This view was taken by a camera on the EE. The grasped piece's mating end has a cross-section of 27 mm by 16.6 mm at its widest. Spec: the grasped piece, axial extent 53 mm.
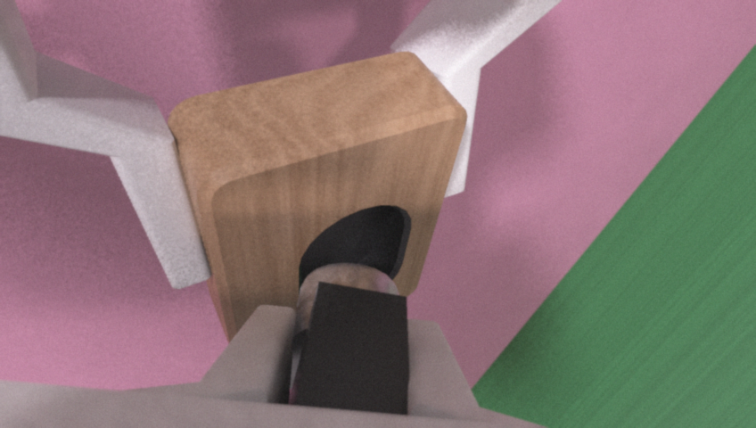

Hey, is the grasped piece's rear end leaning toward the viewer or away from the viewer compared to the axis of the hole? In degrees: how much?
Toward, 13°
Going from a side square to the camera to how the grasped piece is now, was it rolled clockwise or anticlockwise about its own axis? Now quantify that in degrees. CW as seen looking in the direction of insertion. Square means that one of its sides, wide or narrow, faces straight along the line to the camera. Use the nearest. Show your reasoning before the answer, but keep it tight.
Across its tip, its midline runs from (300, 299) to (388, 314)
Square to the camera, that would run from (299, 302) to (389, 311)
So it's rolled about 7° clockwise
So: Clockwise, 7°
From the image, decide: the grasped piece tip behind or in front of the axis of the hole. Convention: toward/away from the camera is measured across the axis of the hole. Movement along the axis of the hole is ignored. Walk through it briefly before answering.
Tip at (345, 307), hole at (355, 266)
Gap along the axis ≈ 7.0 mm
Pushed straight in, it lands at (328, 276)
Its miss has a component of 4.5 px toward the viewer
Scale that way ≈ 2.64 px/mm
Offset = 4.5 / 2.64 = 1.7 mm
So: In front
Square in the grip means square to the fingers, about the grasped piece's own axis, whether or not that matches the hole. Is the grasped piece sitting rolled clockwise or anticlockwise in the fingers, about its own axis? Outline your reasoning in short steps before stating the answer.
Across its tip, its midline runs from (300, 299) to (388, 314)
Square in the fingers, that would run from (299, 302) to (389, 311)
So it's rolled about 8° clockwise
So: Clockwise
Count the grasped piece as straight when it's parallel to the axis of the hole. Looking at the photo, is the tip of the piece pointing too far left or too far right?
It's pointing too far right.
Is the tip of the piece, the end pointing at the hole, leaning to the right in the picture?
Yes
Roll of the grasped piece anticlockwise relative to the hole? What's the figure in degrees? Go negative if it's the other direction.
-8
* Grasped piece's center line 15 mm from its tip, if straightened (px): (385, 382)
